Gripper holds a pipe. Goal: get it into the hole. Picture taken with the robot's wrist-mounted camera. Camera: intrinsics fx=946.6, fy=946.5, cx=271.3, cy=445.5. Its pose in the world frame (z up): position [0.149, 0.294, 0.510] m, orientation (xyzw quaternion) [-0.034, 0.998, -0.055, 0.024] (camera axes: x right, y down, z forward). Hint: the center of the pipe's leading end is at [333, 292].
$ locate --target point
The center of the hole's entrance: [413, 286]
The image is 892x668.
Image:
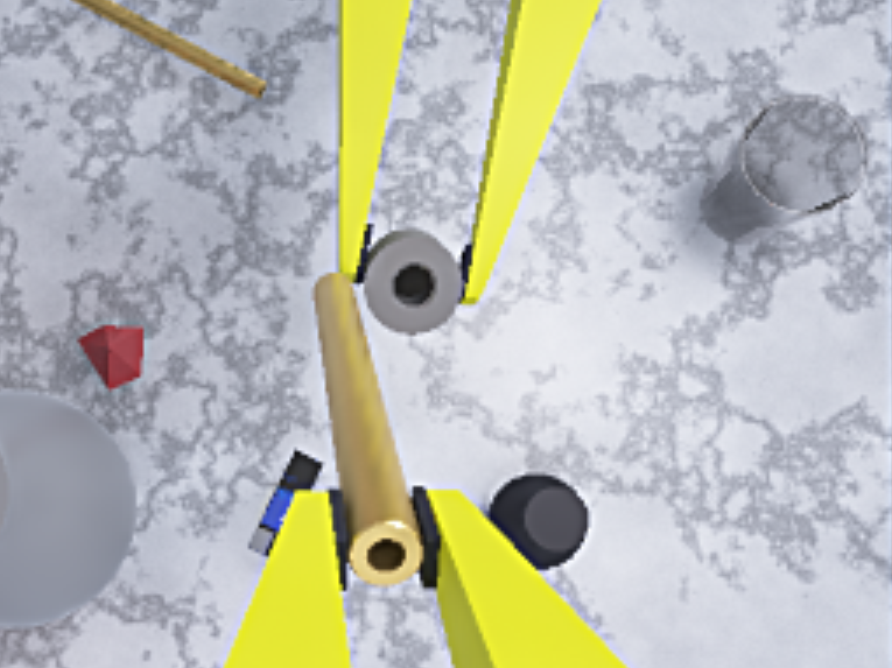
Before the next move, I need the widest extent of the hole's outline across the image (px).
41

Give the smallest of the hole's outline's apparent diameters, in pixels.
40

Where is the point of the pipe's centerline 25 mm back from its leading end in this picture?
[339, 323]

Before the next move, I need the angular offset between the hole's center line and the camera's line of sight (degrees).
9.8

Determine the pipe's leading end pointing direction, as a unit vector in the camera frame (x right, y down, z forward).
[0.00, -0.44, 0.90]

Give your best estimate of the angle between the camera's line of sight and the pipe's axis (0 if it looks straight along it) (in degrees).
17.0

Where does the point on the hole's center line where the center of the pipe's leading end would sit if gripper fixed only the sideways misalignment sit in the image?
[416, 293]

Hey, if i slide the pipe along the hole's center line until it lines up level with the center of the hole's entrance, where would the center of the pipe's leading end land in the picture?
[333, 285]

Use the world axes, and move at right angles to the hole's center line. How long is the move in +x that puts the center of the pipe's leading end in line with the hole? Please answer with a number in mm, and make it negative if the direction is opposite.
-21

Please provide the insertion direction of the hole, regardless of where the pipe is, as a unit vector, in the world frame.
[0.00, -0.42, -0.91]

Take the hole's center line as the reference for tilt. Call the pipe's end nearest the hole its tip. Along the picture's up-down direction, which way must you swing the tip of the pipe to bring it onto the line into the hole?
Downward

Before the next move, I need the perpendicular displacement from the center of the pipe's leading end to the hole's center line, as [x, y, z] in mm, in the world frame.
[-21.0, -0.8, 0.4]

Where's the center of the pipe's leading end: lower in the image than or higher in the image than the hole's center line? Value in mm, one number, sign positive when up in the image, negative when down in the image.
0

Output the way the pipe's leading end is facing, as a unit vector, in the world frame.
[0.07, -0.53, -0.85]

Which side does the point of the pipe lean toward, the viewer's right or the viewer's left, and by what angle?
The viewer's left, 3.9°
